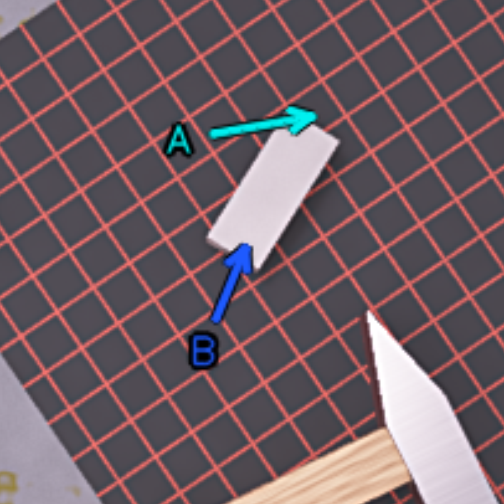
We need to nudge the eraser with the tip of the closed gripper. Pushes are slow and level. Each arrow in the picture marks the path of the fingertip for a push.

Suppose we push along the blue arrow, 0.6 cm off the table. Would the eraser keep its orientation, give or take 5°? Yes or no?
Yes
